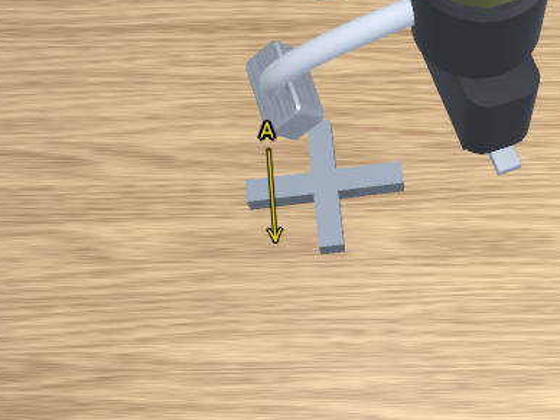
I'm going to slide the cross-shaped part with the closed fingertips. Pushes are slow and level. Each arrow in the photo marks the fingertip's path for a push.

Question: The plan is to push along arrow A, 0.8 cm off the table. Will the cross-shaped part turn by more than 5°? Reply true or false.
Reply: true
